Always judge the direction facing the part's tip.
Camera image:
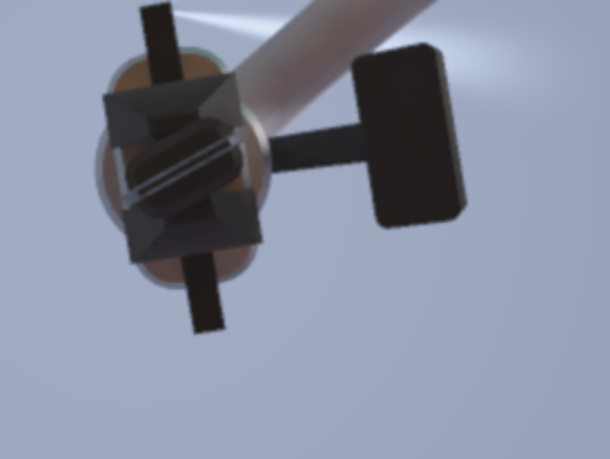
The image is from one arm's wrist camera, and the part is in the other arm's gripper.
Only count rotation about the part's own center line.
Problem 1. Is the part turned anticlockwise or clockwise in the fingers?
Anticlockwise
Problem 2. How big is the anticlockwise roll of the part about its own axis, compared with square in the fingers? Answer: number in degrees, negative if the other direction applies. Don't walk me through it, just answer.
20
